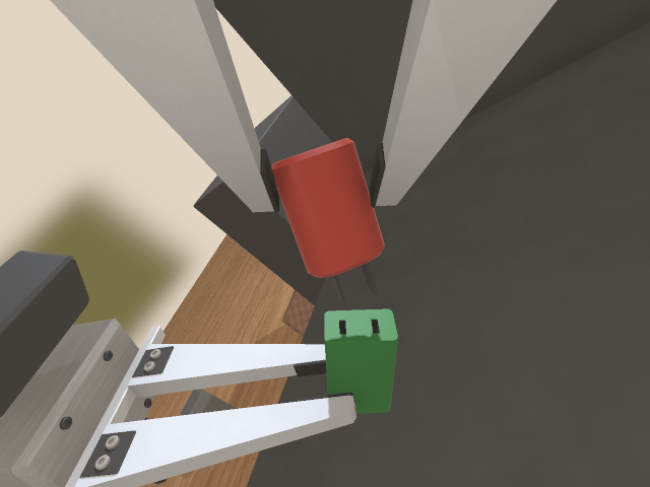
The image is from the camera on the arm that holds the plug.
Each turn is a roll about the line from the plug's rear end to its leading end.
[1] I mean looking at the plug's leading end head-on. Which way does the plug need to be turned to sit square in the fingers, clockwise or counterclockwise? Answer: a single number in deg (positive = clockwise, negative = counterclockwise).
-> -14
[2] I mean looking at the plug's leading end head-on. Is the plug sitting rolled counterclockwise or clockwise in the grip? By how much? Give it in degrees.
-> clockwise, 14°
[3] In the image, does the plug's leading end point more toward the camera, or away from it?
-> away
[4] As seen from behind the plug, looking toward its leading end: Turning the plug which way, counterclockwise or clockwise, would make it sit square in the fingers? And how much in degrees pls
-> clockwise, 14°
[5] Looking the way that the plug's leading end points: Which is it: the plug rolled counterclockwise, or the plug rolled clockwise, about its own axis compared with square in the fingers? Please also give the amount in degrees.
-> counterclockwise, 14°
